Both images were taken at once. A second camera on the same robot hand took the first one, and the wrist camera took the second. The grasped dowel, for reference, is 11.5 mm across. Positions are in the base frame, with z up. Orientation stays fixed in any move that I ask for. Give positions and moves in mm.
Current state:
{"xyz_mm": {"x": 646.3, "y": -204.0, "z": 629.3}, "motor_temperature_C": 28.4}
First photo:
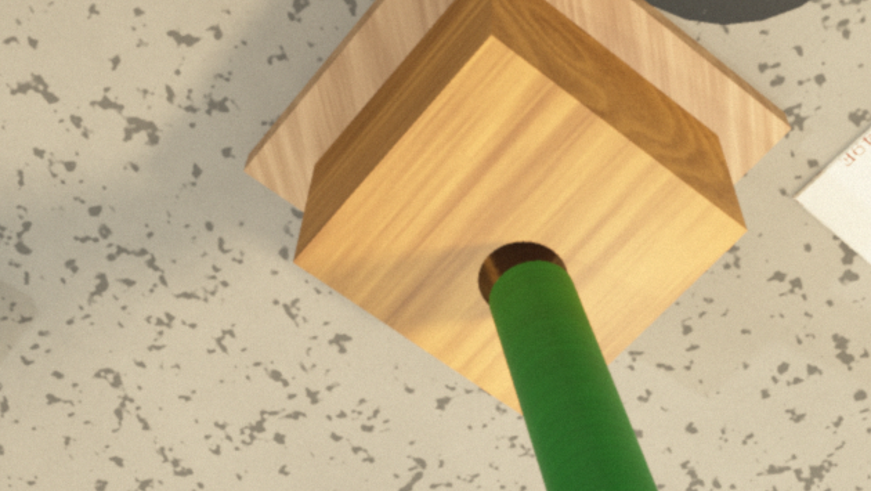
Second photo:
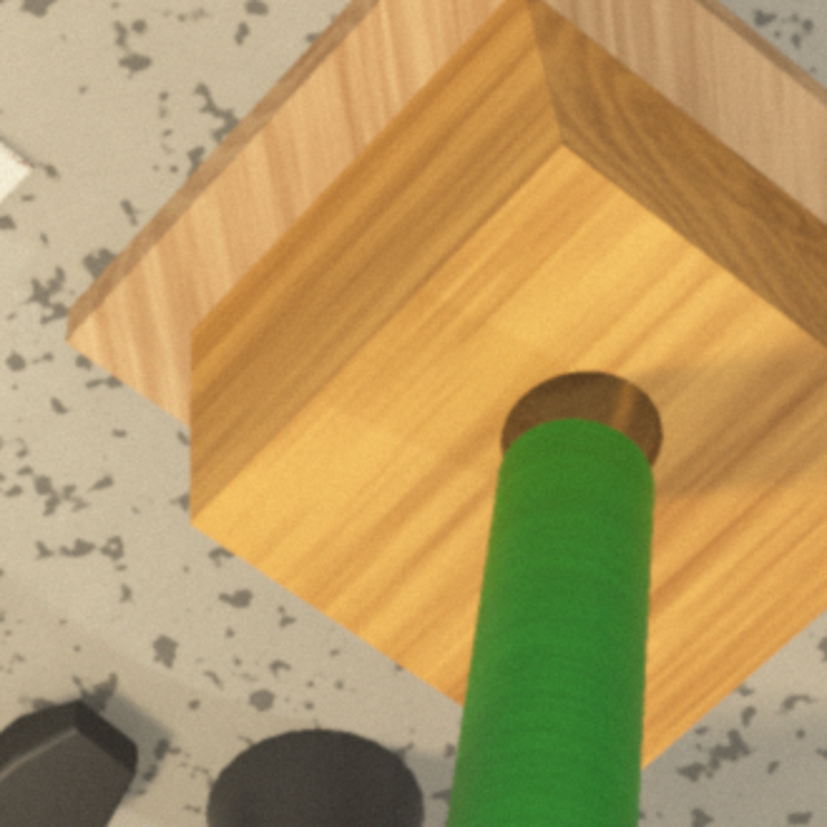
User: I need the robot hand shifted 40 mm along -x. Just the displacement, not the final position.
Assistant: {"x": -40.0, "y": 0.0, "z": 0.0}
